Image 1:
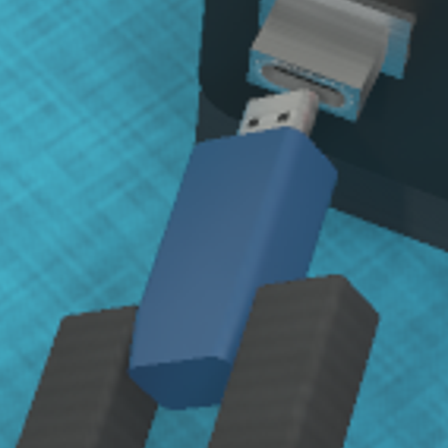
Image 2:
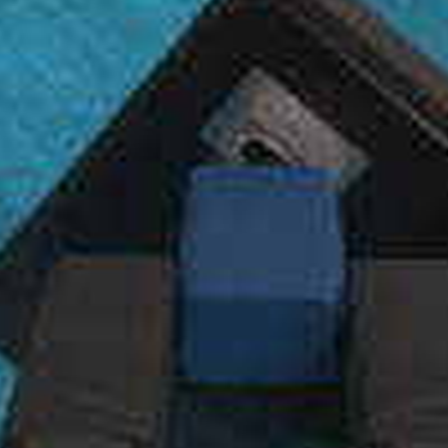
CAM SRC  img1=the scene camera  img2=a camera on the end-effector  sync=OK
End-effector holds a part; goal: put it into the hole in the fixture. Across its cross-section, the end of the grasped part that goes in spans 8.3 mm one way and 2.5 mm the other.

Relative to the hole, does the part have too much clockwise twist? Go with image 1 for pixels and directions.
No.

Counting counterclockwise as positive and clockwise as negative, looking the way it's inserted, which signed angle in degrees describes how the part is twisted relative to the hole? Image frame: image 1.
39°

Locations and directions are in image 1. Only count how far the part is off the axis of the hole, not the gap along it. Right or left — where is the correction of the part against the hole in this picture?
Right

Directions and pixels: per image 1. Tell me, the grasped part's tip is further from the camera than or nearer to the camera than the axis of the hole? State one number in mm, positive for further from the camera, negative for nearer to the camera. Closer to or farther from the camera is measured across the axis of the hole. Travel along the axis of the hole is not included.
0.7

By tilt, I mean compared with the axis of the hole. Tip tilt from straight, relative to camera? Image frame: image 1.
2° away from the camera.

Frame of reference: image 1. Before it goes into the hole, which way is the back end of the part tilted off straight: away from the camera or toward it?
The back end is tilted 2° toward the camera.
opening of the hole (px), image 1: [303, 85]
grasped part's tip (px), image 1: [284, 100]
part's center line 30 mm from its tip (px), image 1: [201, 357]
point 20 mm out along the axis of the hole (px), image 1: [224, 245]
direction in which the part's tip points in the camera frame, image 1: [0.28, -0.77, 0.57]
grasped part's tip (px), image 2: [262, 175]
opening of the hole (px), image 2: [276, 172]
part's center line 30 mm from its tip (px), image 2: [260, 322]
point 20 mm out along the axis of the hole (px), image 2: [253, 244]
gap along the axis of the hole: 2.1 mm
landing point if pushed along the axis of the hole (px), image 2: [264, 168]
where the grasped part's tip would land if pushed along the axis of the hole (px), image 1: [292, 84]
